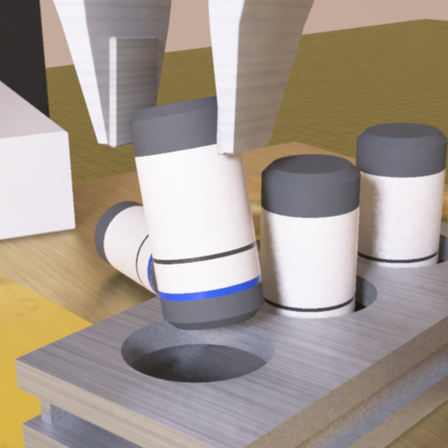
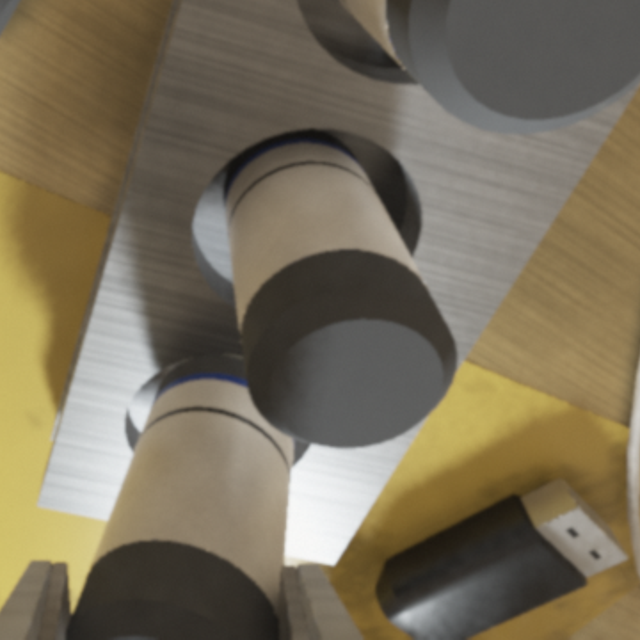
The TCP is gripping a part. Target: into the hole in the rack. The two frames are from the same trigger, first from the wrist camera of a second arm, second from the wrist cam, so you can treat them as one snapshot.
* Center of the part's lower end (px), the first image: (215, 318)
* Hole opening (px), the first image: (197, 347)
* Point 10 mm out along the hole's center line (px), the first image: (196, 299)
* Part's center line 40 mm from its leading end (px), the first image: (182, 116)
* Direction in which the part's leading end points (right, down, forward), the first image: [0.18, 0.96, 0.21]
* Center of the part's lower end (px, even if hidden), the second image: (225, 406)
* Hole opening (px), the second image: (219, 428)
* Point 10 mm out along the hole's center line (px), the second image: (223, 481)
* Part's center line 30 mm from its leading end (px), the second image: (186, 582)
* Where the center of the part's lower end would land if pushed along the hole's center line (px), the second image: (224, 391)
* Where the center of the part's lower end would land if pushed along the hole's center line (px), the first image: (215, 332)

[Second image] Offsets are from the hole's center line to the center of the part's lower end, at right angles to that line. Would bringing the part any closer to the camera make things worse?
Yes

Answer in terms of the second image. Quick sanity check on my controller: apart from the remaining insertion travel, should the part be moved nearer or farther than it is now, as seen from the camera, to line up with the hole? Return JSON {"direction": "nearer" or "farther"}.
{"direction": "farther"}

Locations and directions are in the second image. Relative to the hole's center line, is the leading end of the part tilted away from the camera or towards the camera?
Away

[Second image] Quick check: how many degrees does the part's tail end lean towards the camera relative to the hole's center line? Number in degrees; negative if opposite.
7.6

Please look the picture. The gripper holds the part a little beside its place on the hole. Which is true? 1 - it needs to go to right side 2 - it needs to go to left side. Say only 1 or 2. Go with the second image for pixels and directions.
2

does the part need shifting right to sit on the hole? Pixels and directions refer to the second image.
no

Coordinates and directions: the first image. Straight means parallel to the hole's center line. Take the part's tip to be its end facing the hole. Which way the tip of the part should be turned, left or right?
It should be turned to the left.

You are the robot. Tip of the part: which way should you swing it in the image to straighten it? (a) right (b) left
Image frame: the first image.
b
